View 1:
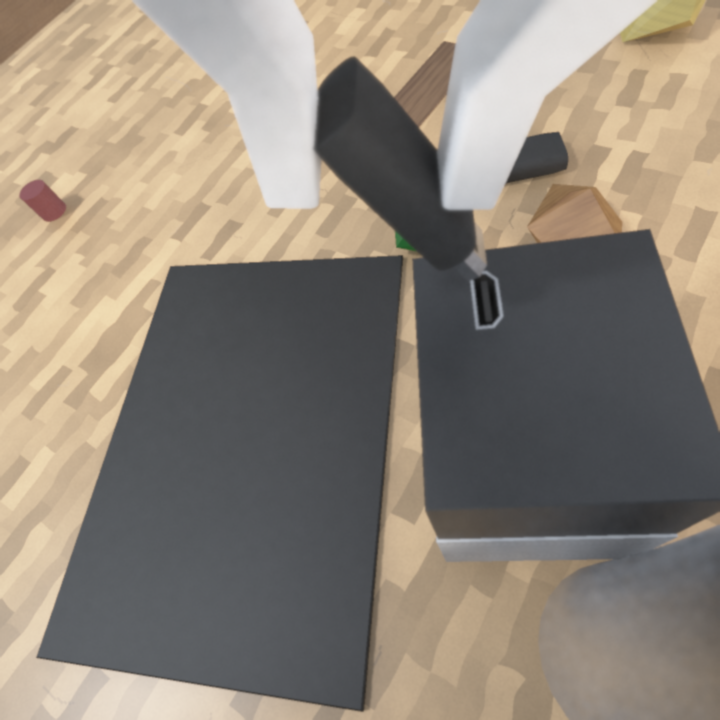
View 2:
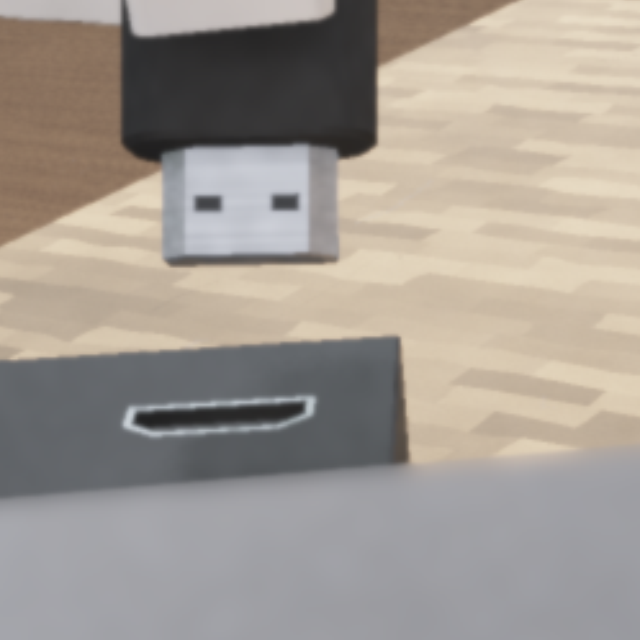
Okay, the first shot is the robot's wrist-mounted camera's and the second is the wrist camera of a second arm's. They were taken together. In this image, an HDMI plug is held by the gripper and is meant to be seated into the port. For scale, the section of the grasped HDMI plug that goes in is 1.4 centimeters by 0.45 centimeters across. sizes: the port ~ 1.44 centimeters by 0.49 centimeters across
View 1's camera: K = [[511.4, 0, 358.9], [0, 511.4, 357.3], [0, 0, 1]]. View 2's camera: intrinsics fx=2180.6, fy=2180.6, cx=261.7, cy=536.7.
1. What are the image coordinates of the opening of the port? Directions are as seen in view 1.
(486, 298)
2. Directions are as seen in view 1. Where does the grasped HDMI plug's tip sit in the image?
(475, 252)
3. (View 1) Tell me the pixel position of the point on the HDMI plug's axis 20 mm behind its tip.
(421, 195)
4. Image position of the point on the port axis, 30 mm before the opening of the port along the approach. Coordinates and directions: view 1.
(487, 204)
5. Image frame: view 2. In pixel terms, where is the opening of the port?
(218, 417)
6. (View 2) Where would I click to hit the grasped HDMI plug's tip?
(249, 261)
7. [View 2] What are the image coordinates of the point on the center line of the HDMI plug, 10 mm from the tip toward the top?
(249, 137)
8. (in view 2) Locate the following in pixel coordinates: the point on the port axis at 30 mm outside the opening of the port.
(176, 55)
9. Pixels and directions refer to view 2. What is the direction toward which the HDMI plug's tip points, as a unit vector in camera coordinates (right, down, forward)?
[0.00, 1.00, -0.04]
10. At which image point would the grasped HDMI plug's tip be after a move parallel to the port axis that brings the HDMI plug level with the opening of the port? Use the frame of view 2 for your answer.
(264, 405)
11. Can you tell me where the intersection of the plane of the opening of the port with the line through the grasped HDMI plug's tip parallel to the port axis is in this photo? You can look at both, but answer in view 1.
(476, 286)
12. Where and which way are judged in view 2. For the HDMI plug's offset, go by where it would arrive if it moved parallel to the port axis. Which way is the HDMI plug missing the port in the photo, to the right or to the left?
It's missing it to the right.
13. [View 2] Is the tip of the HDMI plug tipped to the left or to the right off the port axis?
left
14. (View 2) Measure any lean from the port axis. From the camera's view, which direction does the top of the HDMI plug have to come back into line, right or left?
Left
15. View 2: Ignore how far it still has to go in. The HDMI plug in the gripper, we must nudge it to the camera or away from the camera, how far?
To the camera, 1.5 mm.
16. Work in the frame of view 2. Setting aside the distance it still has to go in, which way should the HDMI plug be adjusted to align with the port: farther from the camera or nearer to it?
Nearer
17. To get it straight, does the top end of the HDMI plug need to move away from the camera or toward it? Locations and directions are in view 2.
Toward
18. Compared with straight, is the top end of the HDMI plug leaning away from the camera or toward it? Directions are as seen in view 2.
Away
